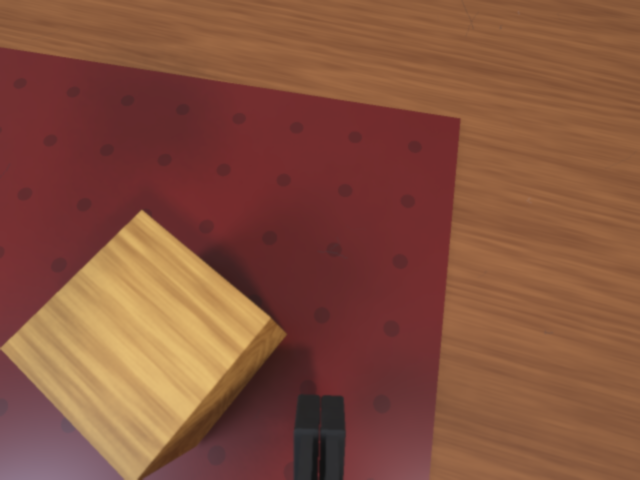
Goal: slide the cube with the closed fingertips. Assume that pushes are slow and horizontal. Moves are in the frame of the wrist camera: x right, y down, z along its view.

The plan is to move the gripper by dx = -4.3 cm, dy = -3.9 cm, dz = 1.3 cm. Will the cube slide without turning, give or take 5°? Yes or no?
No

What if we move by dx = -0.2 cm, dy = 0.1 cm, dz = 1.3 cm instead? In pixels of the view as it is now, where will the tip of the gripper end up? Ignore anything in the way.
(315, 411)

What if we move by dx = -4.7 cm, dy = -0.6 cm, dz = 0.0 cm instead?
(184, 408)
